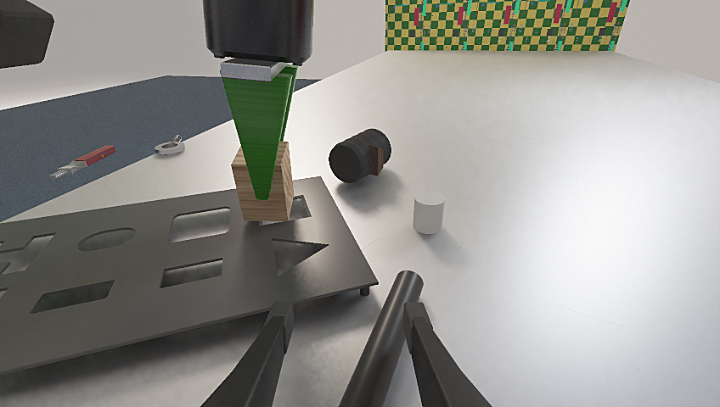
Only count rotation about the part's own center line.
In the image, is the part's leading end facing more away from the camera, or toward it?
Away
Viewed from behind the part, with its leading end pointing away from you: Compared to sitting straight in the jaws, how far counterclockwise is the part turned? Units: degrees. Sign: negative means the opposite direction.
-4
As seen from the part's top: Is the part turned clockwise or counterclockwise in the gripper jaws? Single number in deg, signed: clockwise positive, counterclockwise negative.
4
